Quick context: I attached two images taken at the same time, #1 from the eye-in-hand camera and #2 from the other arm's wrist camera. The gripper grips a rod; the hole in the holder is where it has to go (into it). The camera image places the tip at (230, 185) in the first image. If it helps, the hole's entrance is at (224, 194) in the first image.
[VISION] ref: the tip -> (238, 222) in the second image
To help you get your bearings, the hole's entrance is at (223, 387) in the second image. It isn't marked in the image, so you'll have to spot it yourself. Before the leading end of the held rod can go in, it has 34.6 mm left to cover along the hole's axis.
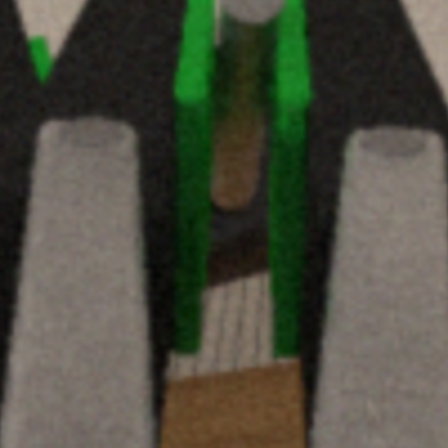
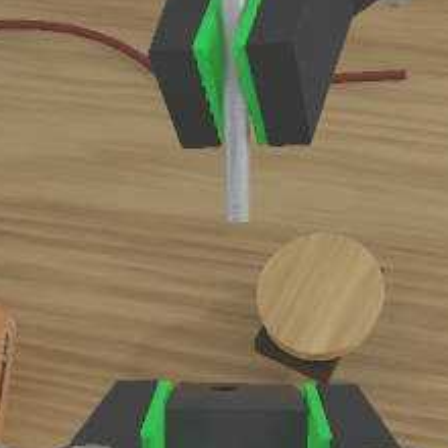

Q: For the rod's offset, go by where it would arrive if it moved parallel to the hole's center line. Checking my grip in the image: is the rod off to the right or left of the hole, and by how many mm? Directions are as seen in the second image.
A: Right, 3 mm
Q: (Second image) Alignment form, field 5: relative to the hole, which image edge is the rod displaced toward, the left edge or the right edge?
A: Right edge
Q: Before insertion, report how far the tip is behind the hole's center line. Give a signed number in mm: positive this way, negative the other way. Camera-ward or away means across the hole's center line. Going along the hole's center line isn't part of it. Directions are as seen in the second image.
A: 10
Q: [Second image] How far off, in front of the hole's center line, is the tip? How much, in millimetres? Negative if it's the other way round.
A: -10
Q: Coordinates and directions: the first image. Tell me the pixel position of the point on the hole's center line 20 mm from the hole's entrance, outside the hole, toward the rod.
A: (225, 144)
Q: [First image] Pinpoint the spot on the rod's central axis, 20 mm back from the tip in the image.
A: (238, 120)
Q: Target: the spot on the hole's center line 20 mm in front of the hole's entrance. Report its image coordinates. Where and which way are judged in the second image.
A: (224, 293)
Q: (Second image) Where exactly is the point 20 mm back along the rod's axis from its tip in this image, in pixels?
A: (236, 122)
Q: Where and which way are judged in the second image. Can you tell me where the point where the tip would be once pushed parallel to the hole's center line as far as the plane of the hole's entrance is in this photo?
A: (235, 379)
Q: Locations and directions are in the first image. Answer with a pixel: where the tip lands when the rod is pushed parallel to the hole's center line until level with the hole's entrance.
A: (229, 267)
